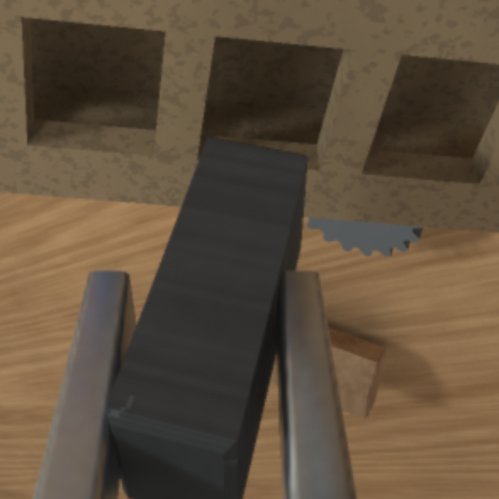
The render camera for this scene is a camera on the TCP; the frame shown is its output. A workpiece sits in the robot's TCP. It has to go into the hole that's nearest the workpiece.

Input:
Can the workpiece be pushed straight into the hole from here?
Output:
No. Tilt the workpiece's back end 14° to the right, pivoting on its tip. Turn it 7° clockwise, as seen from its back end. Move the workpiece 0.18 cm to the right and 0.42 cm toward the viewer. Then push it straight in.
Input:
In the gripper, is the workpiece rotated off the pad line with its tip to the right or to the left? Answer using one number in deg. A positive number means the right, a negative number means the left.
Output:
14
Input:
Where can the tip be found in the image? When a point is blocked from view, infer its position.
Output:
(258, 188)
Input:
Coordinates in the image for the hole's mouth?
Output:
(270, 108)
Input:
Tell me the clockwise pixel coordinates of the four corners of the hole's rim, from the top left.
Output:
(215, 36), (354, 49), (319, 170), (197, 159)
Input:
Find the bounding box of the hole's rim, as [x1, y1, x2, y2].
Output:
[197, 36, 354, 170]
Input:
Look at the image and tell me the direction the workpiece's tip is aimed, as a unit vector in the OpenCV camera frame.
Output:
[0.24, -0.62, 0.75]
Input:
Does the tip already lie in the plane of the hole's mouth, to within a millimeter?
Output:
no
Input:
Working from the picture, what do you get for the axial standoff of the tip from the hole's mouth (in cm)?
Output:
0.86
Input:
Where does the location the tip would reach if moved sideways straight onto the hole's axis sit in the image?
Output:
(273, 163)
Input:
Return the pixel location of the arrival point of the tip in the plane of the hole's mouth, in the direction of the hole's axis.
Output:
(257, 132)
